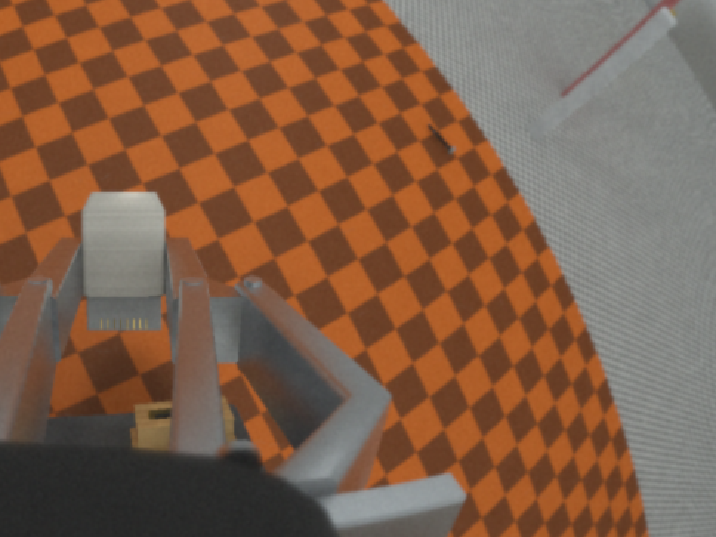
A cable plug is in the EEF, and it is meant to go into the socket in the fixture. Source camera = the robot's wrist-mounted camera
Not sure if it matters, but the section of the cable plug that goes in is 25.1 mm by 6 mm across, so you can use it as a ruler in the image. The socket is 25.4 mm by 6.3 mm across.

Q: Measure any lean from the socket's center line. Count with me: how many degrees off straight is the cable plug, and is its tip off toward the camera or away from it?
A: 16 degrees, toward the camera.

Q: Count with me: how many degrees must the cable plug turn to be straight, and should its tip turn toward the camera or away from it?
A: 16 degrees, away from the camera.

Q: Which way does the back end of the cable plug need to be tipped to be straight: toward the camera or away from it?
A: The back end needs to be tipped toward the camera.

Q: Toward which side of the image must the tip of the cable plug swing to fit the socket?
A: Right

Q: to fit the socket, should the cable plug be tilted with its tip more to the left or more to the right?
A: right

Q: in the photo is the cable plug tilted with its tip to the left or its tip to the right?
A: left

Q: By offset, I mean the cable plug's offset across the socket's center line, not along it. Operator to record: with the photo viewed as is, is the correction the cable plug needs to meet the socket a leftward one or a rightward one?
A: Rightward

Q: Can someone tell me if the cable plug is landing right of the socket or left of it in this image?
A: It's landing left of it.

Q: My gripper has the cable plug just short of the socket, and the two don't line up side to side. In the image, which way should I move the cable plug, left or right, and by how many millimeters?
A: Right, 19.4 mm

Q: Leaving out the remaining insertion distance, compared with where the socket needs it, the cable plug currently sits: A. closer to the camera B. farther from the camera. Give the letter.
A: B
